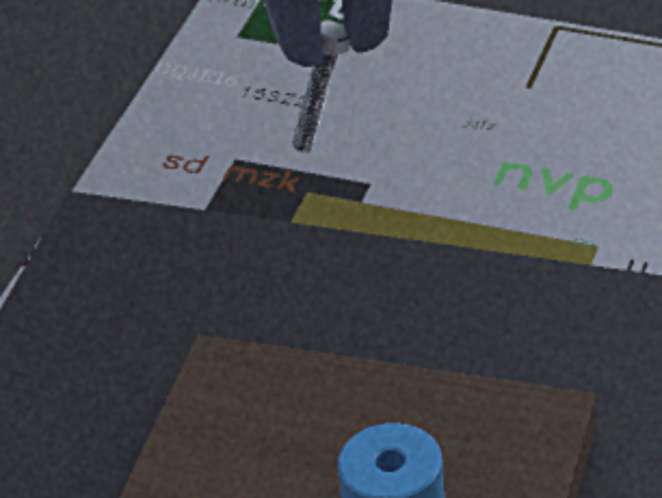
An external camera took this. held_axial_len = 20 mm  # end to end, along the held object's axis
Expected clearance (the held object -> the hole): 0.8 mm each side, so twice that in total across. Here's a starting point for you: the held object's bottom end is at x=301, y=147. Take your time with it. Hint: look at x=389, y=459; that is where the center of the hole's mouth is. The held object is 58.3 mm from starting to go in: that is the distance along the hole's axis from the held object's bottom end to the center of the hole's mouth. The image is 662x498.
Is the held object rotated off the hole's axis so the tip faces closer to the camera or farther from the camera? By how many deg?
Closer, 5 degrees
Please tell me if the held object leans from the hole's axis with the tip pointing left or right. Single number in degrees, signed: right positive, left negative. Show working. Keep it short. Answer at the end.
Tip at x=301, y=147
10 mm back along its center line: x=317, y=88
If it were straight, that would be at x=295, y=91
The difference has a component of 22.4 px right
At about 7.37 px/mm, that's 22.4 / 7.37 = 3.0 mm
Its tail end leans asin(3.0 / 10) = 17° that way, so its tip points left
Answer: -17
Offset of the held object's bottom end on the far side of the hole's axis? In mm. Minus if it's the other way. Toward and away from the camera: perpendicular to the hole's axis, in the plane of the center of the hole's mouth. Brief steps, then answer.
Tip at x=301, y=147, hole at x=389, y=459
Gap along the axis ≈ 58.3 mm
Pushed straight in, it lands at x=334, y=430
Its miss has a component of 34.5 px farther from the camera
Scale that way ≈ 4.67 px/mm
Offset = 34.5 / 4.67 = 7.4 mm
Answer: 7.4
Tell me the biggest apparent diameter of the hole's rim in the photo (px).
30 px
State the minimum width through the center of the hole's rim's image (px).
22 px
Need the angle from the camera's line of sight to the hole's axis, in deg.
42 degrees
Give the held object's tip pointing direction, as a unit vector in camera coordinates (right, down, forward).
[-0.32, 0.77, 0.56]
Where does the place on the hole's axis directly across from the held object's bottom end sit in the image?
x=363, y=175
